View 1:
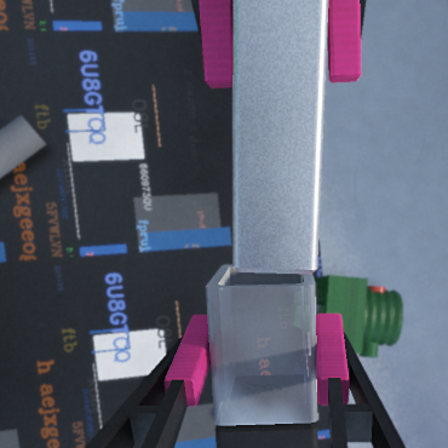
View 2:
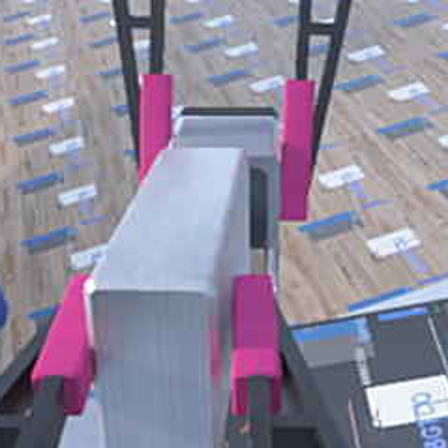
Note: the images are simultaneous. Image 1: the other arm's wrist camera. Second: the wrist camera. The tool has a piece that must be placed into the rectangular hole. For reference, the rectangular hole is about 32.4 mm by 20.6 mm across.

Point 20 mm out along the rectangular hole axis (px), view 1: (260, 195)

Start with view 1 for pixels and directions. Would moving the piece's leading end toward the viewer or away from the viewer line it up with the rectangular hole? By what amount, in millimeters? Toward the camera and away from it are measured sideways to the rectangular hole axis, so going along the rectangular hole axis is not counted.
Away, 6.5 mm

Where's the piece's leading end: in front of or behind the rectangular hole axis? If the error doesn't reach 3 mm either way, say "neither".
In front
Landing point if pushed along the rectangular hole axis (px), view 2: (206, 209)
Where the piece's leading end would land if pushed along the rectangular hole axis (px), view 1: (275, 277)
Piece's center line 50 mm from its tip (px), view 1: (280, 45)
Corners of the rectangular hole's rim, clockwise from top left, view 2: (174, 167), (268, 167), (267, 300), (179, 299)

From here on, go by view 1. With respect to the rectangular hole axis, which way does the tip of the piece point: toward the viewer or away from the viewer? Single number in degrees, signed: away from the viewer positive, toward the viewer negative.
0

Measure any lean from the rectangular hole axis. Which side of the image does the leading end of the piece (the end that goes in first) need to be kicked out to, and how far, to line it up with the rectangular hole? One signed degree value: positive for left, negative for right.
-3°

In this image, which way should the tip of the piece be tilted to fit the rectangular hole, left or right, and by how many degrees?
Right, 3 degrees
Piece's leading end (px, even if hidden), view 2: (206, 215)

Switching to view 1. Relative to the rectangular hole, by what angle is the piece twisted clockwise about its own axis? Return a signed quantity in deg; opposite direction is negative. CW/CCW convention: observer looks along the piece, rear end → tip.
-1
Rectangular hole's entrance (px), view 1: (263, 273)
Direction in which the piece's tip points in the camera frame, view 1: [-0.03, 0.97, 0.26]
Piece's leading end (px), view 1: (275, 263)

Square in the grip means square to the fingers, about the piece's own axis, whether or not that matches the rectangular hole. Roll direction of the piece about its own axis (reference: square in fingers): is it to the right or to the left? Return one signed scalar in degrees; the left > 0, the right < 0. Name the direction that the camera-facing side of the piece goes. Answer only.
-1
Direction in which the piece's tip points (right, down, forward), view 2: [0.09, -0.42, 0.90]
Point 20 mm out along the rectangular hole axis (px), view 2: (218, 273)
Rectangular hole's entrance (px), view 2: (222, 236)
